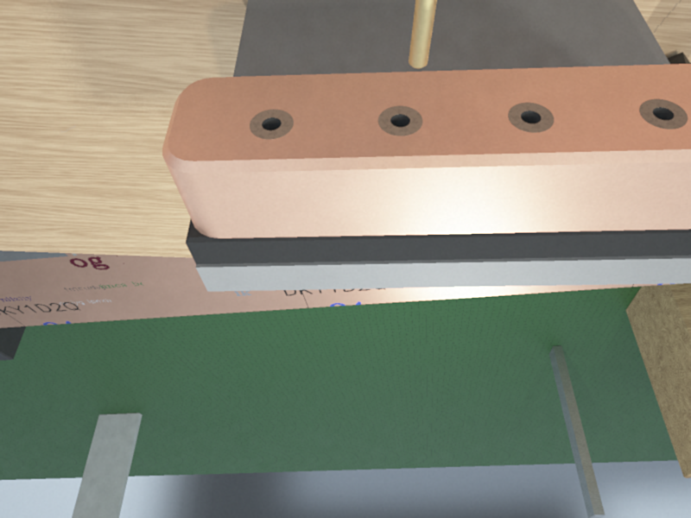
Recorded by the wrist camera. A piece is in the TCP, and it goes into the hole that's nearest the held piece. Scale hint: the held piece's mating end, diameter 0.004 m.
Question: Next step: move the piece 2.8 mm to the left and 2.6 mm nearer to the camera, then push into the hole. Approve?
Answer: Yes. It's already straight, so go ahead.
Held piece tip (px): (417, 64)
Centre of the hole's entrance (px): (400, 120)
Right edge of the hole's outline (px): (410, 121)
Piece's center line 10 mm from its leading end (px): (423, 20)
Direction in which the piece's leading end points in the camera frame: [0.00, 0.56, 0.83]
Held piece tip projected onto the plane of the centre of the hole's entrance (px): (412, 113)
